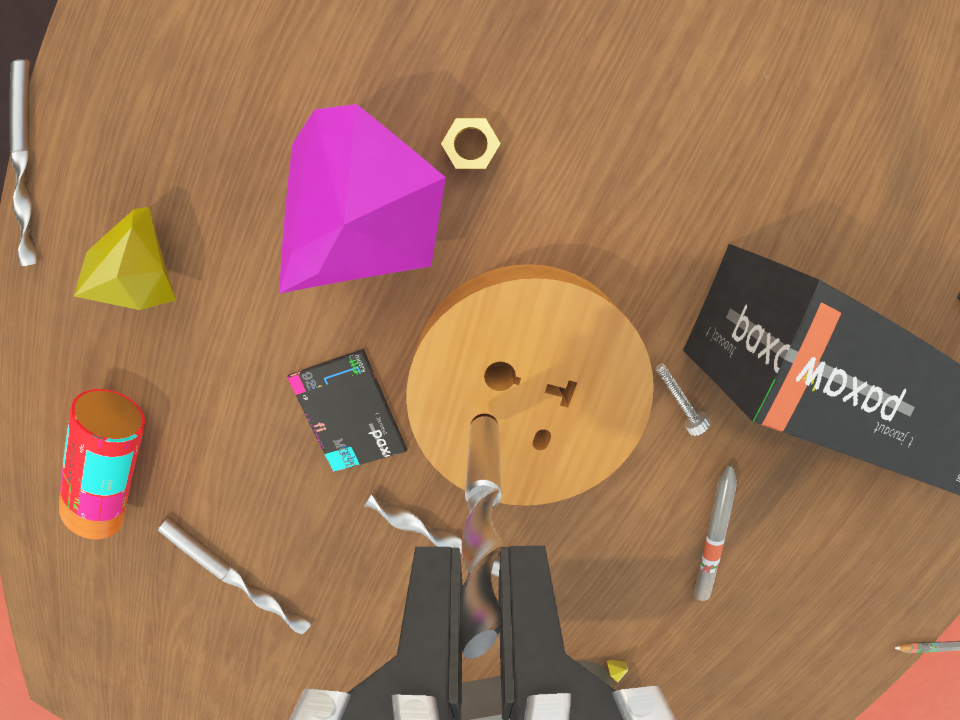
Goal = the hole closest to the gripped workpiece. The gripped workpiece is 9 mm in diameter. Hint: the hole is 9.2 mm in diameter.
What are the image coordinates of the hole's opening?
(484, 426)
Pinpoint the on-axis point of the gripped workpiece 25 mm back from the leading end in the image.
(483, 468)
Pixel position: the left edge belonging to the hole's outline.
(470, 426)
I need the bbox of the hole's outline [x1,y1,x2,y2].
[470, 413, 498, 438]
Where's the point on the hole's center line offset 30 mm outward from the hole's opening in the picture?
(485, 475)
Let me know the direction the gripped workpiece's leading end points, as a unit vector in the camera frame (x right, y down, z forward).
[0.02, -0.32, 0.95]
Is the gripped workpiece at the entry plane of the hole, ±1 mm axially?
No
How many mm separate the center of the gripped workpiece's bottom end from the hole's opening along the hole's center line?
9 mm
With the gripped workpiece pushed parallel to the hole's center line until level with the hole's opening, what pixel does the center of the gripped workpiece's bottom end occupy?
(484, 414)
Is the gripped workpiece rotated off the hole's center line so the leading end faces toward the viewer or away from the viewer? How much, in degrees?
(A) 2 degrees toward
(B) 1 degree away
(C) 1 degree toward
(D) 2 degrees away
D
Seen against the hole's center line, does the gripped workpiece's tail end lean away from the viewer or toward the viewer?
Toward
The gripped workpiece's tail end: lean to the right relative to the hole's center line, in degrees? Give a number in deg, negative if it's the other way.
-1
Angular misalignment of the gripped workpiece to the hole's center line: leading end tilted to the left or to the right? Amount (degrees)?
1 degree right
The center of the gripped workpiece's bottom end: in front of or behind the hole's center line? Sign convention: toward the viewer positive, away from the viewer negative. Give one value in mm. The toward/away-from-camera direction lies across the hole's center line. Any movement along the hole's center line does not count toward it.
4
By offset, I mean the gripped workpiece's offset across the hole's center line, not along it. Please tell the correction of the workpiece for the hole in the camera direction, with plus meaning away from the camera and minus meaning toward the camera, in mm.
+4 mm
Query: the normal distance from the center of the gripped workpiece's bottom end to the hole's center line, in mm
4
